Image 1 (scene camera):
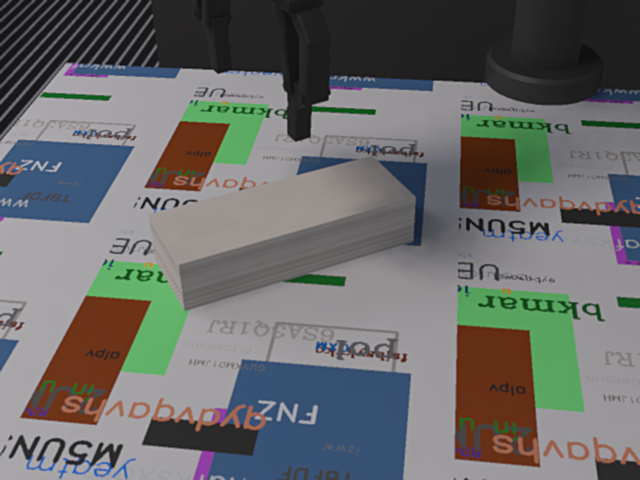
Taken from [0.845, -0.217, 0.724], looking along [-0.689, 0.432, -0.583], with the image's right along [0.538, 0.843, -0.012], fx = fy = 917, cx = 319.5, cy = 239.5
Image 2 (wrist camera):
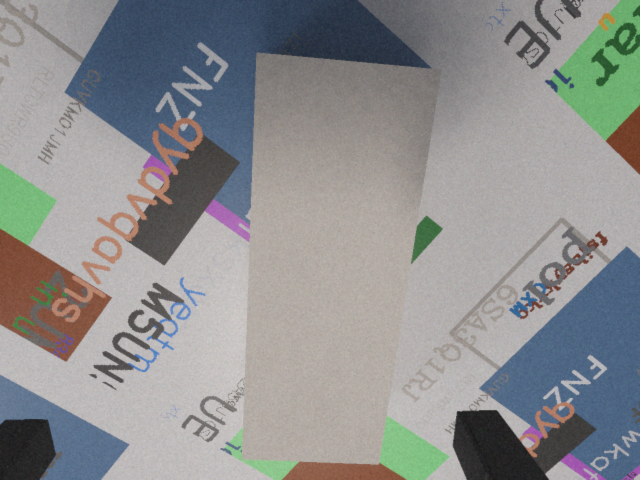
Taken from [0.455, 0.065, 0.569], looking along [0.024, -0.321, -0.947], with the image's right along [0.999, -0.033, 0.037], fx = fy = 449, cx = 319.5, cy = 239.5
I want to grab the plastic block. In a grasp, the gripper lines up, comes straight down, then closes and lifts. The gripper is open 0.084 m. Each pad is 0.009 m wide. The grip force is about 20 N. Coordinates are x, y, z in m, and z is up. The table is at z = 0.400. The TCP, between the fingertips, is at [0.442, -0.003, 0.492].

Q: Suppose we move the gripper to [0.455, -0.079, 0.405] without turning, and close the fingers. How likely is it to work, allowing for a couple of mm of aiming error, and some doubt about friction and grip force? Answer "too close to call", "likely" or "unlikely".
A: unlikely

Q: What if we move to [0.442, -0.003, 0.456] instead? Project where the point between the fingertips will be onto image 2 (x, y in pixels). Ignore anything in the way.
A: [269, 340]

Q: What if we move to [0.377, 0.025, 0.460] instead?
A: [3, 261]

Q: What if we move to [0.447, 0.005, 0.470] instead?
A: [281, 341]

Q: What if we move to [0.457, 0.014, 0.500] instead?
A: [324, 383]
